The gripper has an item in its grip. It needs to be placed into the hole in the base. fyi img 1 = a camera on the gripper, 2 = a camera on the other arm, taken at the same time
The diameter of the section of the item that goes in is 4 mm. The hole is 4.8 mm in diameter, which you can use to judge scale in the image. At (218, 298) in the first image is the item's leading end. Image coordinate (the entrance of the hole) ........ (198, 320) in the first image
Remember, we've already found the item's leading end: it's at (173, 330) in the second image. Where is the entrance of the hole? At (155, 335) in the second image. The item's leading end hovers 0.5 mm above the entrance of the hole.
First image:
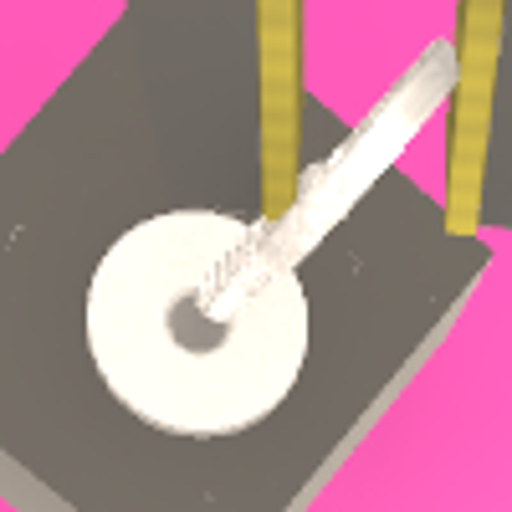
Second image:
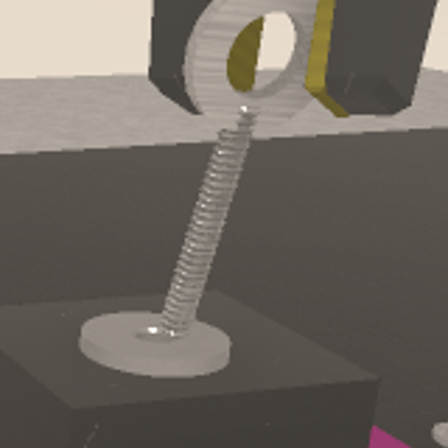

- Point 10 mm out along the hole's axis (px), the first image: (204, 280)
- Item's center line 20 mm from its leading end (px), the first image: (288, 228)
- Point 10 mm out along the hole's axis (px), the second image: (163, 256)
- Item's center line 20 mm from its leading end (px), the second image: (220, 179)
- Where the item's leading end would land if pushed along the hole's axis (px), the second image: (172, 334)
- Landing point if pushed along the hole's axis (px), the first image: (217, 300)
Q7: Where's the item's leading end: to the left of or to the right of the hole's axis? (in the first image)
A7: Right
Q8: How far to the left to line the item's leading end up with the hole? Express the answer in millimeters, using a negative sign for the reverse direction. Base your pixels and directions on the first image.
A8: 1.3
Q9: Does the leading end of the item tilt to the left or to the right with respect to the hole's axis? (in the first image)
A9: Left
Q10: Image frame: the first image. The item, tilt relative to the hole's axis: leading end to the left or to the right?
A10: Left
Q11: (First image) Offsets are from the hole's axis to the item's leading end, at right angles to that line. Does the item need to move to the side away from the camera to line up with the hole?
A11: No
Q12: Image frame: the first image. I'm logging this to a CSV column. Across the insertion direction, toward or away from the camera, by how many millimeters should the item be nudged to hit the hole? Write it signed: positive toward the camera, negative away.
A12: 2.0
